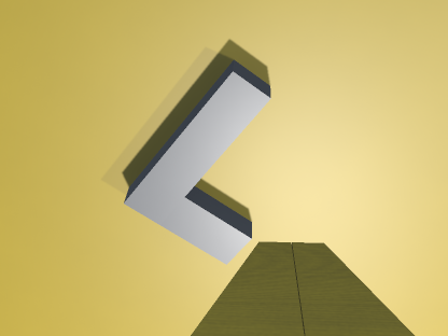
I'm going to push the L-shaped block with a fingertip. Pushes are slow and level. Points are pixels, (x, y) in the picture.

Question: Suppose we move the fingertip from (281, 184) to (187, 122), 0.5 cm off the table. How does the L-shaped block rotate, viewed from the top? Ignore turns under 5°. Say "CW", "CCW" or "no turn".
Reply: CCW
